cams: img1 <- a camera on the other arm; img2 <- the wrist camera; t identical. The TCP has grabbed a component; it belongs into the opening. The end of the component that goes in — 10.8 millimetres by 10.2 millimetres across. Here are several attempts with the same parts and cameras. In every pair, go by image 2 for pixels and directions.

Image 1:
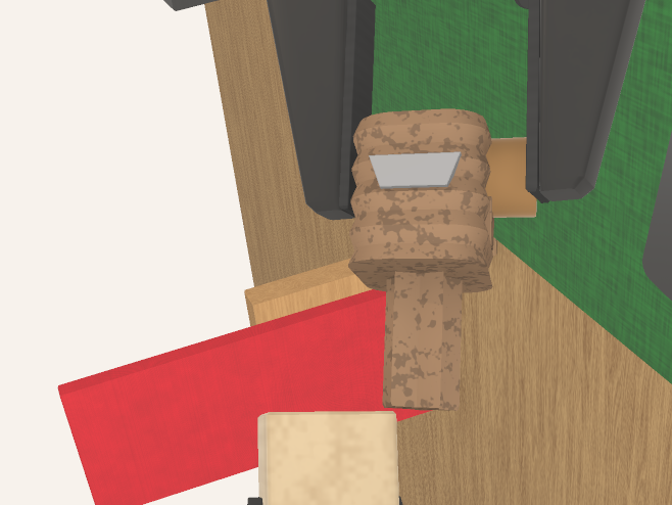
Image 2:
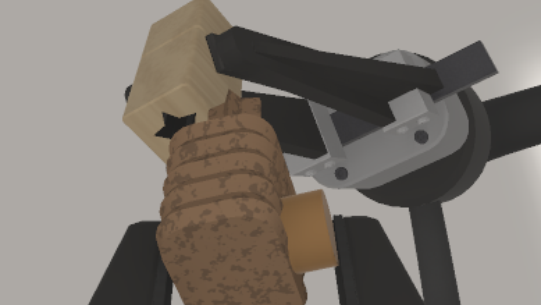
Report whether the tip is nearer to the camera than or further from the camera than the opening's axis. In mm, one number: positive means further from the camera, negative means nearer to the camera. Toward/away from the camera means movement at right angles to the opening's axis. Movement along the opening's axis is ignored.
-7.9

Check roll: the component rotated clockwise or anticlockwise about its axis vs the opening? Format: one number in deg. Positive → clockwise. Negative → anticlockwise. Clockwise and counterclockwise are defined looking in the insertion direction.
19
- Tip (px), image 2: (236, 109)

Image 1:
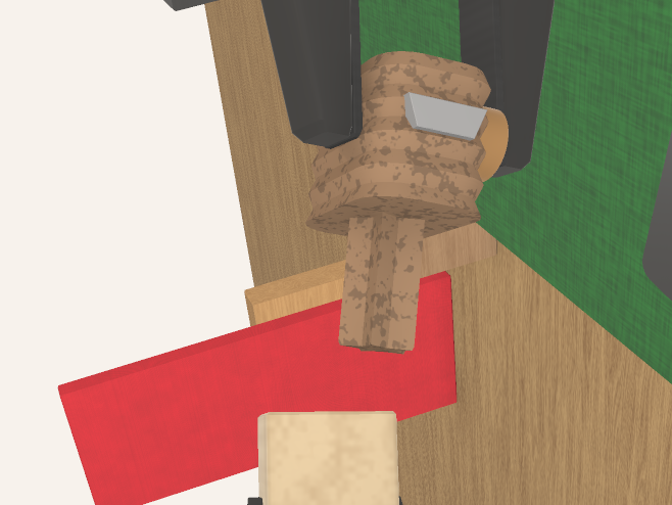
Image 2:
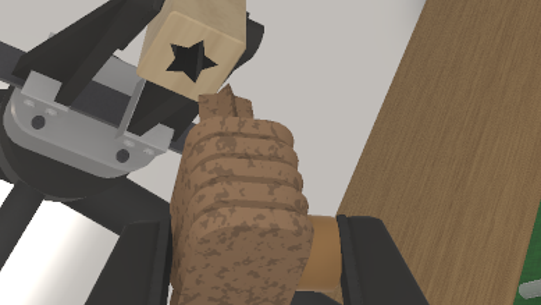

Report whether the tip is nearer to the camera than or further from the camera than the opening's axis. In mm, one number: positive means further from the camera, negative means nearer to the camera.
3.3

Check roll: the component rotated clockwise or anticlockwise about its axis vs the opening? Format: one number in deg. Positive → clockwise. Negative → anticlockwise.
-16
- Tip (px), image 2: (222, 103)

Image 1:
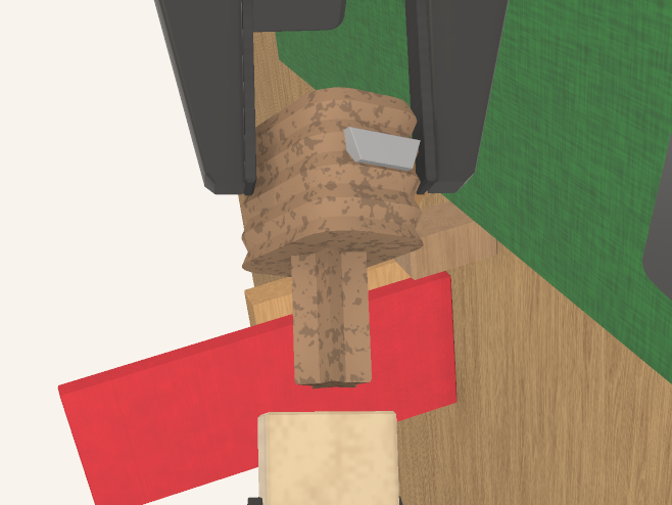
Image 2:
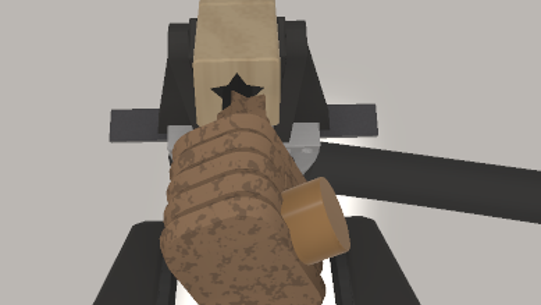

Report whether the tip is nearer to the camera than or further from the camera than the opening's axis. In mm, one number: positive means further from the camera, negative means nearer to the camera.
0.3

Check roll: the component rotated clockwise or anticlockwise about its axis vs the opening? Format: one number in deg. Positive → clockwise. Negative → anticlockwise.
-26
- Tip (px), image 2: (245, 109)

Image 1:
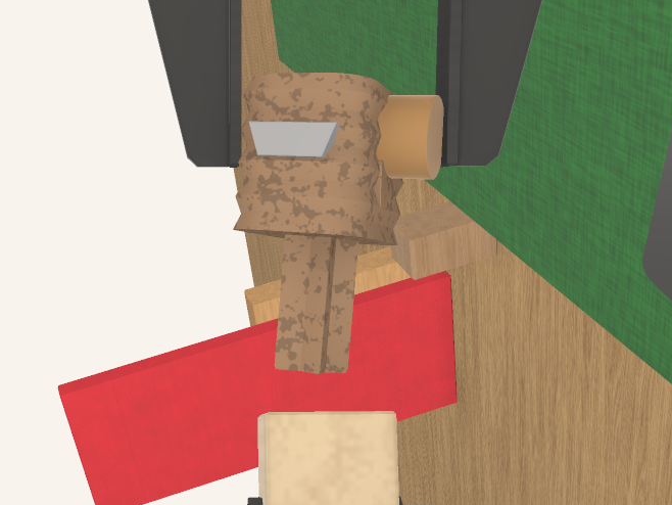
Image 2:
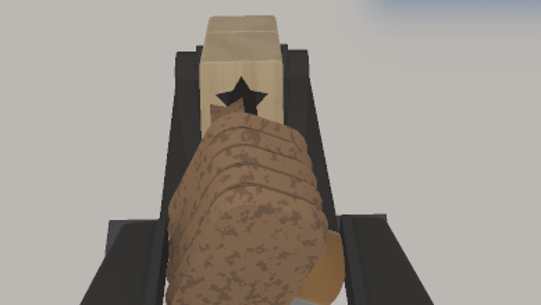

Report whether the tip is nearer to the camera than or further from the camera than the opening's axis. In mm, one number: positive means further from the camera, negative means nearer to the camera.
0.9

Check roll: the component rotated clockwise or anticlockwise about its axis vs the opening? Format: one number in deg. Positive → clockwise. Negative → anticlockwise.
25
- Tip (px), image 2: (230, 118)

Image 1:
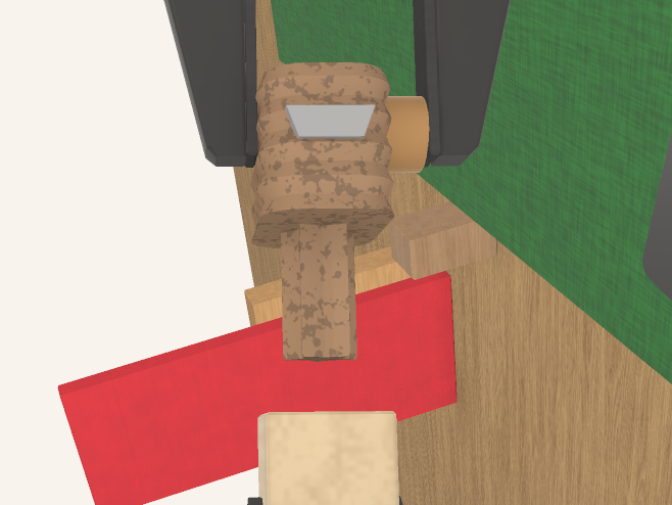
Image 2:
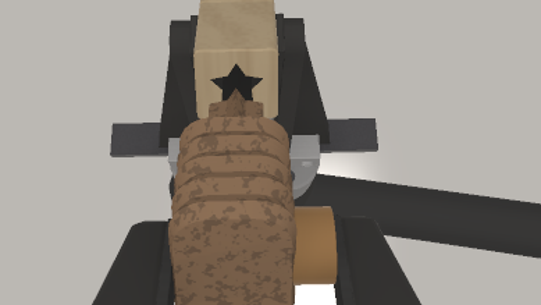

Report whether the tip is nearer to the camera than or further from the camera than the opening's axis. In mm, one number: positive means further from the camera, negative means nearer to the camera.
0.0

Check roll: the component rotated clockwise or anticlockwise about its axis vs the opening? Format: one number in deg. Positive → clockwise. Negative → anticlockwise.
0
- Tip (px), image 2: (236, 109)
